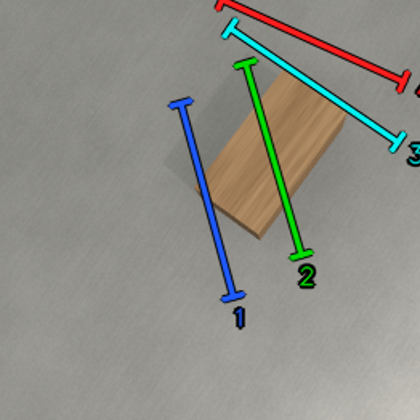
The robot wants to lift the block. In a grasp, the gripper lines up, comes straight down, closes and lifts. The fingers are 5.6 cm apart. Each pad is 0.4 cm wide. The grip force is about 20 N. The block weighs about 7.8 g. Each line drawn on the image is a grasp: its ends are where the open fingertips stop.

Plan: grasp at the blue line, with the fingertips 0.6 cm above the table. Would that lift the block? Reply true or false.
false
